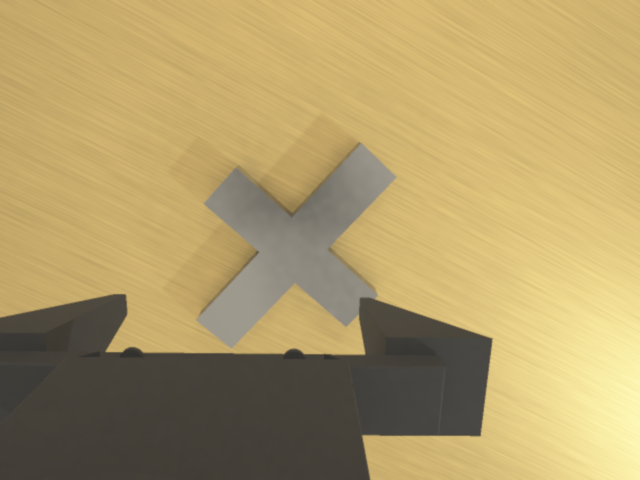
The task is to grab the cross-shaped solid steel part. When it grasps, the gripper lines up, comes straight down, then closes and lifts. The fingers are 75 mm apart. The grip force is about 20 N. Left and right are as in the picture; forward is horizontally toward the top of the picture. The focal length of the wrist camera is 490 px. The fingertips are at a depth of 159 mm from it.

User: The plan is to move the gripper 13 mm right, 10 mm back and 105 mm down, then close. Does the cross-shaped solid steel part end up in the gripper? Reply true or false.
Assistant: true

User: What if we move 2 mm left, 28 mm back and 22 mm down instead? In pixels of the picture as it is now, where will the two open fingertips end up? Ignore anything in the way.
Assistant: (150, 350) and (347, 352)

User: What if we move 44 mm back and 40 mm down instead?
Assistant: (170, 365) and (346, 367)

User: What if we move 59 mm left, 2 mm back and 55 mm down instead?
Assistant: (32, 262) and (209, 265)

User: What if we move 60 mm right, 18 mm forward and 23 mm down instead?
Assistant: (311, 231) and (514, 235)

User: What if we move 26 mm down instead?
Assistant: (151, 277) and (351, 281)

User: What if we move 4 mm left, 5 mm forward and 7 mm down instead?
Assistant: (119, 282) and (344, 285)

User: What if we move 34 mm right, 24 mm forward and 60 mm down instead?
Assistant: (248, 200) and (421, 204)

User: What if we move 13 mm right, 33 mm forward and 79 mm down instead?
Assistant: (207, 174) and (369, 178)
